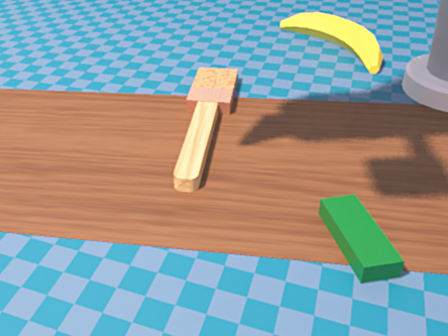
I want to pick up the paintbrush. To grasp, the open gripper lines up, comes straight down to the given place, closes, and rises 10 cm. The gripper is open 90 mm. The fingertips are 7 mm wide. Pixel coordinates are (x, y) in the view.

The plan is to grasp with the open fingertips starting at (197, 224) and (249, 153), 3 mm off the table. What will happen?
The fingers miss it, and close on air.
